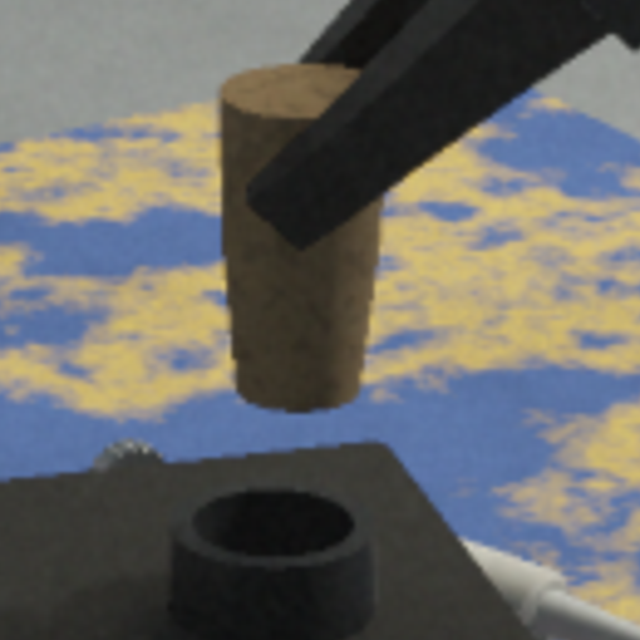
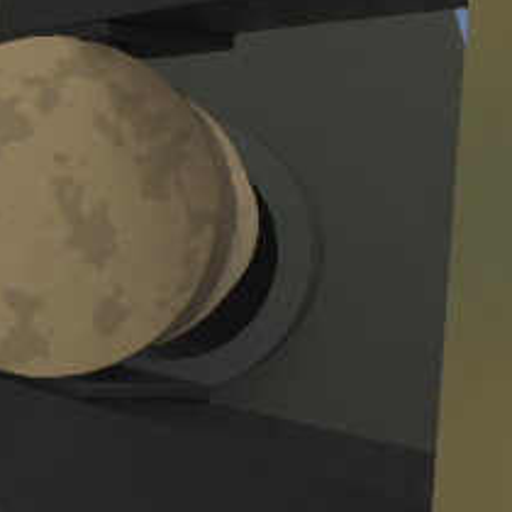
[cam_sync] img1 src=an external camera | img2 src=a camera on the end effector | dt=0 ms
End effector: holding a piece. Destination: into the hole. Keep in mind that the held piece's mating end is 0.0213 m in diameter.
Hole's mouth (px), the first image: (273, 522)
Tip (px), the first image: (297, 388)
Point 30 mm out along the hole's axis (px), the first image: (276, 321)
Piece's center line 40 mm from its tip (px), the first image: (303, 109)
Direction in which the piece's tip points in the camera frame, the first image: [0.03, 0.90, 0.43]
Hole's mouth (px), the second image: (164, 251)
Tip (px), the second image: (160, 222)
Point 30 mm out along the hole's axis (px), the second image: (99, 252)
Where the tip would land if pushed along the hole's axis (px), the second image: (194, 224)
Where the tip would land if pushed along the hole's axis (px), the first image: (295, 514)
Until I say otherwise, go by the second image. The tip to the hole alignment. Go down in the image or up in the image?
Down
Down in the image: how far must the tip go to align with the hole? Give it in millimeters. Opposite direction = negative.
2.6
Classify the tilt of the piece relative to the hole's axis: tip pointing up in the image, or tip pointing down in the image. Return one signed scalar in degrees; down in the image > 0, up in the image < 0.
1
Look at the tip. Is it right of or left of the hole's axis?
Right
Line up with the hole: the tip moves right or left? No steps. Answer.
Left
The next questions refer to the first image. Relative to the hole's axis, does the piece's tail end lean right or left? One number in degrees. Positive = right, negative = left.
0
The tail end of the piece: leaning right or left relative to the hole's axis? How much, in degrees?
0 deg
